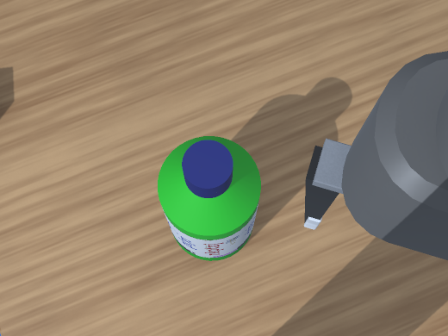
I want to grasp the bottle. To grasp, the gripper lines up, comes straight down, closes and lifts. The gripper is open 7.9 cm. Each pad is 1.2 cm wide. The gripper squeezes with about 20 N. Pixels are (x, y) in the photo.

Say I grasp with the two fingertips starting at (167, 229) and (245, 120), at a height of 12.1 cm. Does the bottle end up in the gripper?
Yes.
